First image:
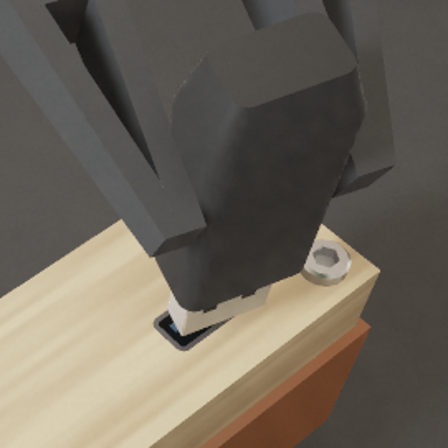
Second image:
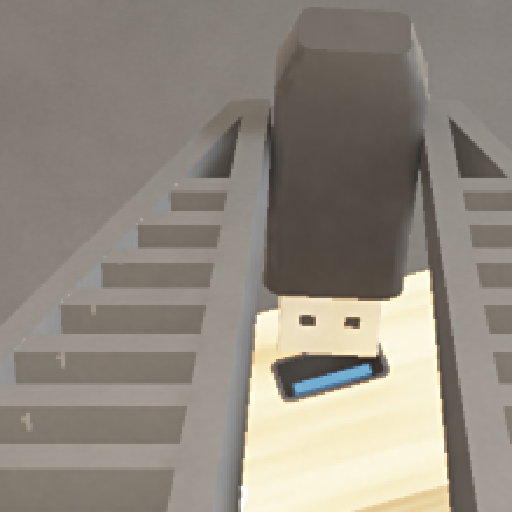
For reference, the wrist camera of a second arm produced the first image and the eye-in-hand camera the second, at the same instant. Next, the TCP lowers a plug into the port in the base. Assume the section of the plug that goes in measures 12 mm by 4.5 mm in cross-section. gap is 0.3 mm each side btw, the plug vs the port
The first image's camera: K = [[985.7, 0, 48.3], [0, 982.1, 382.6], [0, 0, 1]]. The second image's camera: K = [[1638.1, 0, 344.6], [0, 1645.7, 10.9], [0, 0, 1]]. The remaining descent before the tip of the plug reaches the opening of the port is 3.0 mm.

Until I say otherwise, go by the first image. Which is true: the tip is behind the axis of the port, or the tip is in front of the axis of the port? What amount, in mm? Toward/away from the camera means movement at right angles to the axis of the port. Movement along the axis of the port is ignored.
1 mm in front
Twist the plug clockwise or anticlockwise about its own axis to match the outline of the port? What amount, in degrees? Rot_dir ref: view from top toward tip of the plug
18° anticlockwise
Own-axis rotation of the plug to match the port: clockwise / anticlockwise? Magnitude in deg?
18° anticlockwise
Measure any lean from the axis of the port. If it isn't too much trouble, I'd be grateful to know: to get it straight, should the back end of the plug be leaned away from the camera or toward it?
Away
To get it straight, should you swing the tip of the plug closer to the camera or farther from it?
closer
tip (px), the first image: (216, 307)
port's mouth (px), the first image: (204, 310)
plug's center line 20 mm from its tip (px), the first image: (238, 223)
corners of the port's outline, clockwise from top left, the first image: (156, 323), (224, 275), (251, 298), (182, 348)
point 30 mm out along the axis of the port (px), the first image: (238, 150)
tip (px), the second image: (327, 341)
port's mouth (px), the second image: (330, 368)
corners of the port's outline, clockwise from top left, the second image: (275, 365), (373, 339), (386, 372), (286, 399)
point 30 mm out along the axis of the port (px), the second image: (329, 204)
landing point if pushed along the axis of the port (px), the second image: (327, 356)
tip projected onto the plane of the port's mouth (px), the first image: (213, 320)
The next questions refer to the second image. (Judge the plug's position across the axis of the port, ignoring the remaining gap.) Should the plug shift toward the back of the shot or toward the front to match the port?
Toward the front
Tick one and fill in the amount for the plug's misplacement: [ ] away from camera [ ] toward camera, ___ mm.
Away from camera, 2 mm
